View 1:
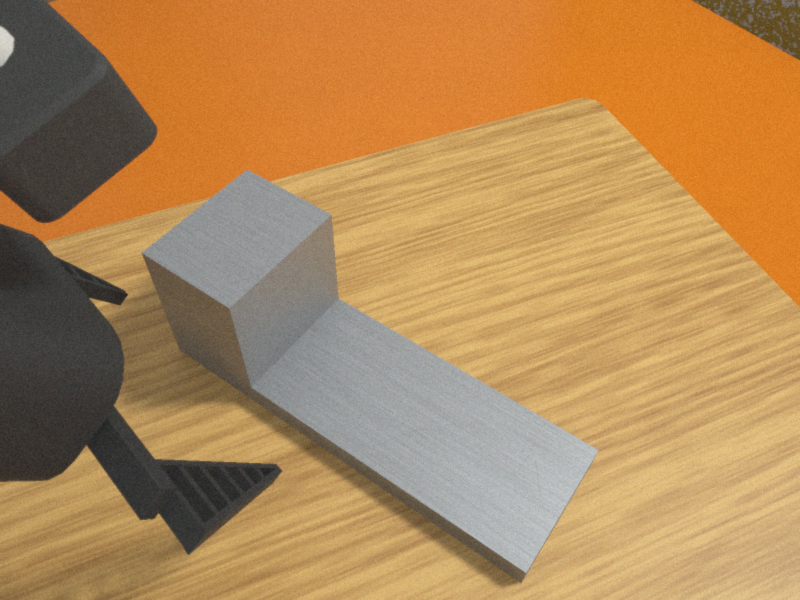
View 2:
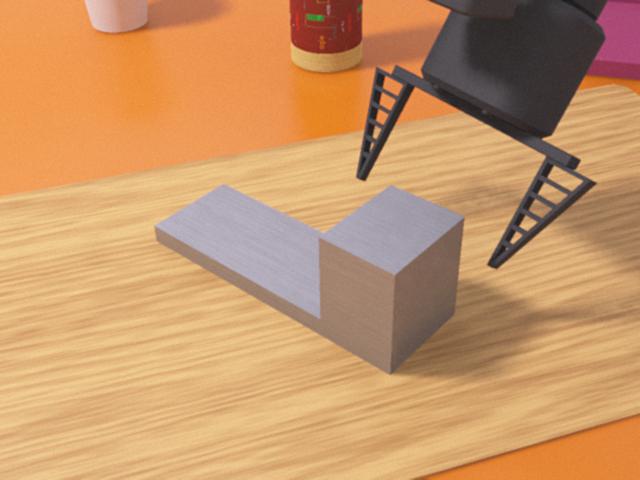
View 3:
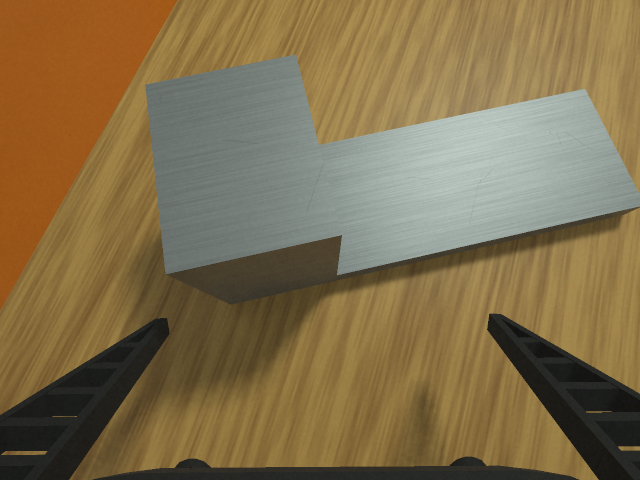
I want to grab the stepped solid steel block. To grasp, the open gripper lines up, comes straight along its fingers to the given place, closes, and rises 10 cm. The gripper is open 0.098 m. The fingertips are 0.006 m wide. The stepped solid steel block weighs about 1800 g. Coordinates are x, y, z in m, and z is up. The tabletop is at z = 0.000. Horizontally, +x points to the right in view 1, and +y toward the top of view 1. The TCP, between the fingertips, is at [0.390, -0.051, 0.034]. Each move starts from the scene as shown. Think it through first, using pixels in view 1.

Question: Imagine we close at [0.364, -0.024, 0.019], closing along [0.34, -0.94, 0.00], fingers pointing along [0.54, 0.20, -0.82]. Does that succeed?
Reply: Open fingertips: [132, 255] and [167, 444]
Their height above the table: 0.019 m
Way in: clear.
Between the pads: nothing. They close 0.010 m to the side of it.
Answer: No

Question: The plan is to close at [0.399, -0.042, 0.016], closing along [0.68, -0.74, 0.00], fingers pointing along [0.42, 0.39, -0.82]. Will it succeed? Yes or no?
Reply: Open fingertips: [163, 311] and [306, 470]
Their height above the table: 0.016 m
Way in: clear.
The fingers overlap it by 0.008 m from their tips.
They meet a corner or a slope.
That's too steep for friction to hold.
Answer: No

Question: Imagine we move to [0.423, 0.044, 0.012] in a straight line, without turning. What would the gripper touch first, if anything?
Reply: Path of the gripper's tip: [191, 378] to [308, 232]
Height above the table: 0.034 m to 0.012 m
After 0.069 m, the body of the gripper hits the stepped solid steel block at [141, 253].
Answer: The stepped solid steel block

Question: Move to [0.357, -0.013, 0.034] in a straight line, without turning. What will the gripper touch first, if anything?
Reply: Path of the gripper's tip: [191, 378] to [126, 297]
Height above the table: 0.034 m to 0.034 m
Nothing is in the way.
Answer: Nothing

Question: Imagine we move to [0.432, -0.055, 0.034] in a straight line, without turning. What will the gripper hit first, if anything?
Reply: Path of the gripper's tip: [191, 378] to [305, 389]
Height above the table: 0.034 m to 0.034 m
After 0.015 m, a finger hits the stepped solid steel block at [163, 297].
Answer: The stepped solid steel block
